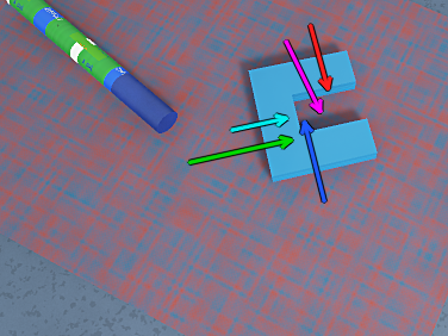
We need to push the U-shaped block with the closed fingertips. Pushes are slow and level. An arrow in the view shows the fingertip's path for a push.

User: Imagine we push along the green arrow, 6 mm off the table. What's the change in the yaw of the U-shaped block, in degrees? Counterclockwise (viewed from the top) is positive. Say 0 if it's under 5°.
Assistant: 14
